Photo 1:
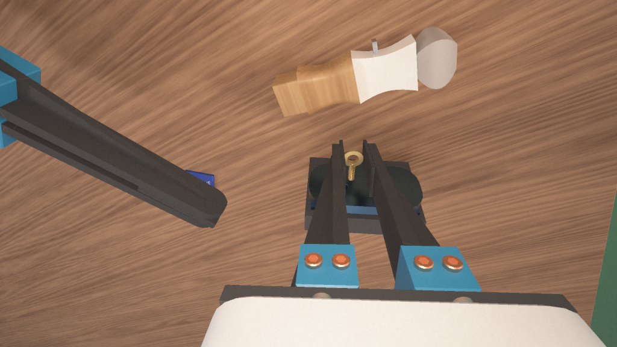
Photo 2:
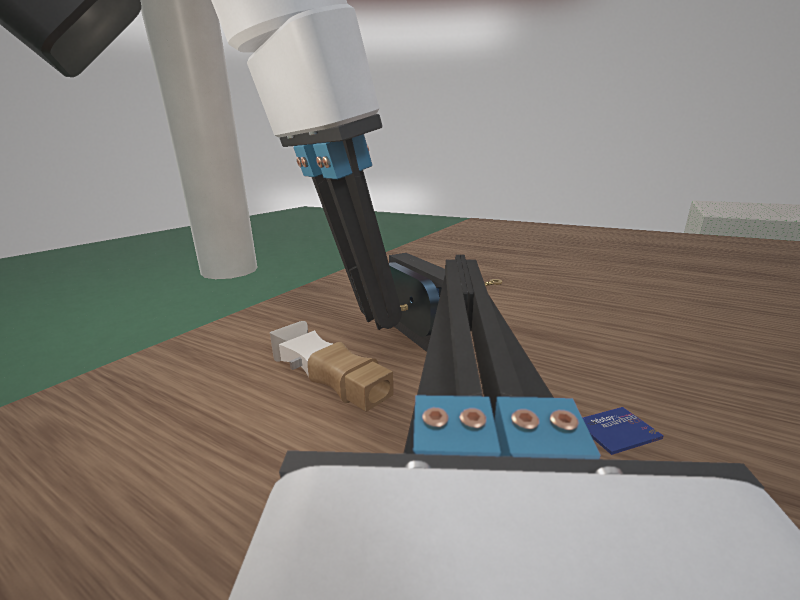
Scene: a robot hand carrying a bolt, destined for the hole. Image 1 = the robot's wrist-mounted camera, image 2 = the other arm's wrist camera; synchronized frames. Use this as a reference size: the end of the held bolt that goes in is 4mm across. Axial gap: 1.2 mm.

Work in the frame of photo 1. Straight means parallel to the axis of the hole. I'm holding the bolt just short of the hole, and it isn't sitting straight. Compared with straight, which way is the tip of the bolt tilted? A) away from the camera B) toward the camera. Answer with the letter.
A
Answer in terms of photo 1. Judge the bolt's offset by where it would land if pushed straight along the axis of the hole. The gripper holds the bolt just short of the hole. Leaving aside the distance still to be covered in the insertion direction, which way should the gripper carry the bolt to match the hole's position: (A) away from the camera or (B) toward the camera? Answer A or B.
B
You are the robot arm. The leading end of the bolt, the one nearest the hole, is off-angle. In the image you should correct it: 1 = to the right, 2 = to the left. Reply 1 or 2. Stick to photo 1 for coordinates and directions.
2
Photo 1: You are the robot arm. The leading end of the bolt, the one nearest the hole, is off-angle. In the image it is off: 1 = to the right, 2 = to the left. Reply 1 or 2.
1
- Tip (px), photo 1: x=351, y=178
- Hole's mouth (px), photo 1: x=344, y=186
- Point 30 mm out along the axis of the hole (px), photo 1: x=350, y=150
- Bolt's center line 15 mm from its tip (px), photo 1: x=352, y=162
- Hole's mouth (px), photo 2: x=411, y=299
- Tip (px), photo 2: x=406, y=307
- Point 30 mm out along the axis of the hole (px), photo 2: x=370, y=308
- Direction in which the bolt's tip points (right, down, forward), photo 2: [0.85, -0.16, 0.51]
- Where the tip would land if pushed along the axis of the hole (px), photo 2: x=408, y=306
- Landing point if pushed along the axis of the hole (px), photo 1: x=350, y=179
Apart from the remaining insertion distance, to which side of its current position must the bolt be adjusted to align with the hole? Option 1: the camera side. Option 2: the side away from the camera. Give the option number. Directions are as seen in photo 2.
1
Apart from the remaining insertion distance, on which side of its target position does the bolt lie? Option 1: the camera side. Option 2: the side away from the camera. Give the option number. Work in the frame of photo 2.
2
